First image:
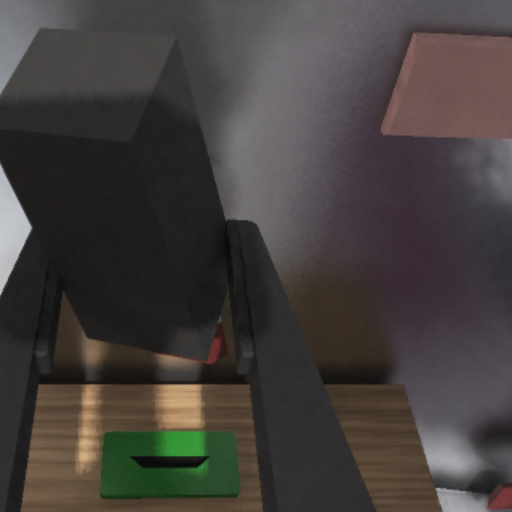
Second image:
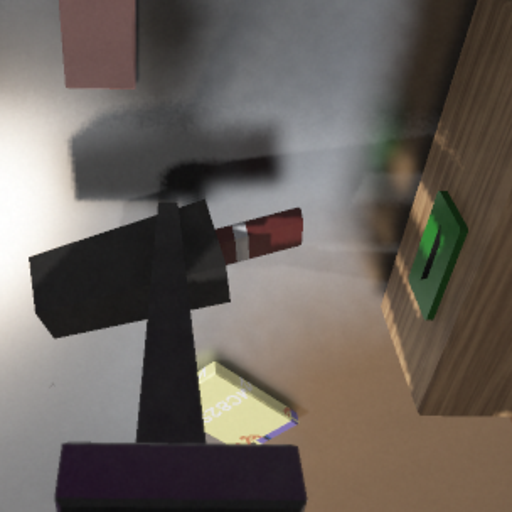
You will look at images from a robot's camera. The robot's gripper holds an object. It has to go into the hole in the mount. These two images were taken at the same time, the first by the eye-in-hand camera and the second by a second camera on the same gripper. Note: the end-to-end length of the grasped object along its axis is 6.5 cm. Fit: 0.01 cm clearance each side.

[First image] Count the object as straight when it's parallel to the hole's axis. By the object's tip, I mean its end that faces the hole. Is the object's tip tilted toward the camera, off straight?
No.
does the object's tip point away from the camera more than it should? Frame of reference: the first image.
yes
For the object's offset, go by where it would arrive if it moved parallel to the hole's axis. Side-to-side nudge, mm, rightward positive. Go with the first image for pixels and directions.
-0.7 mm
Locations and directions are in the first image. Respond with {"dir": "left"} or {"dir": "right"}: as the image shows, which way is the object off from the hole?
{"dir": "right"}
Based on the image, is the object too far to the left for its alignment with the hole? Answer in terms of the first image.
No
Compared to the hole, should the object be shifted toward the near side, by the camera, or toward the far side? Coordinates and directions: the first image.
Toward the near side, 7.7 mm.
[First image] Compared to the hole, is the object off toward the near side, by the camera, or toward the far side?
Toward the far side, 7.7 mm.
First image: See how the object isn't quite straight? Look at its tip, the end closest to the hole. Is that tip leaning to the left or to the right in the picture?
Right
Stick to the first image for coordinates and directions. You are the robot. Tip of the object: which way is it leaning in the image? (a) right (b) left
a
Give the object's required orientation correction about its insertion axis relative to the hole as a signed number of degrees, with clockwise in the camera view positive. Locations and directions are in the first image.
-18°
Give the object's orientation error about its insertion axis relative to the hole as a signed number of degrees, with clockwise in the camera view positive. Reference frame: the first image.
18°
